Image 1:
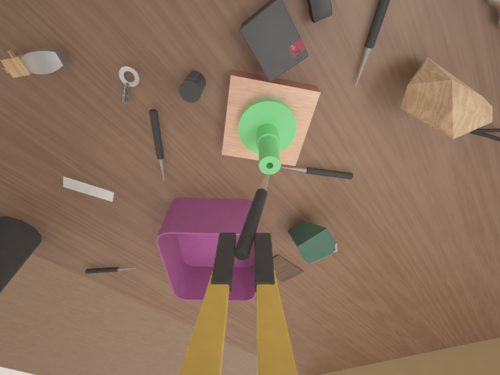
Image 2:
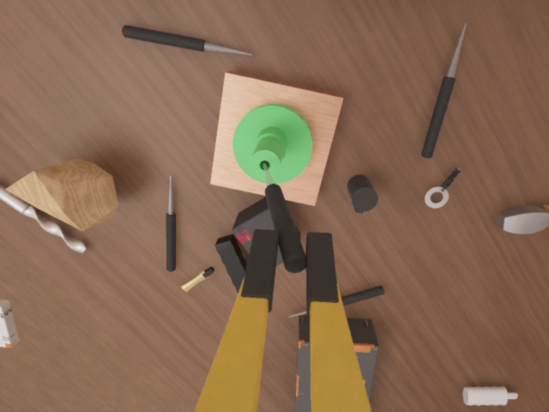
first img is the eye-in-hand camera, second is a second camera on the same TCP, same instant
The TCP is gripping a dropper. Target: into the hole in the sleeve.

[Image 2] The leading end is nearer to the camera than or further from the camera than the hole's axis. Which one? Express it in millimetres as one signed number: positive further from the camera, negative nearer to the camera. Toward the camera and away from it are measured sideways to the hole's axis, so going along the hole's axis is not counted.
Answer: -2
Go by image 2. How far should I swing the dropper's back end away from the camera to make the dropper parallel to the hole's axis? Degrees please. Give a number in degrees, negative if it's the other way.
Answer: -1
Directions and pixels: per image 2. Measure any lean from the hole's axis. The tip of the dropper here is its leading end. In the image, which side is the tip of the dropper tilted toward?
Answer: Left
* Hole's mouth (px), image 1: (269,165)
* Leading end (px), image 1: (269,168)
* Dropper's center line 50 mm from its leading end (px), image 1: (257,205)
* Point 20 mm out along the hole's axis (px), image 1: (271,180)
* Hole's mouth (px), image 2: (264,165)
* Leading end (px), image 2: (264,164)
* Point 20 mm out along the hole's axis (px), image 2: (261,176)
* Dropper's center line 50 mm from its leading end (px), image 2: (277,205)
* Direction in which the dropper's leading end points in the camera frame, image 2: [-0.14, -0.48, 0.87]
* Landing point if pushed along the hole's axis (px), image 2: (264,162)
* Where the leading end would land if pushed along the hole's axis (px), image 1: (269,167)
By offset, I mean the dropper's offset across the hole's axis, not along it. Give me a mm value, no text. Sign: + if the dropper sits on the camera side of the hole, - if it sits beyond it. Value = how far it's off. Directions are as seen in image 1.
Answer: -2
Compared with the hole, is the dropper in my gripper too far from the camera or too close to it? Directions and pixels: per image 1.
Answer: It's too far from the camera.
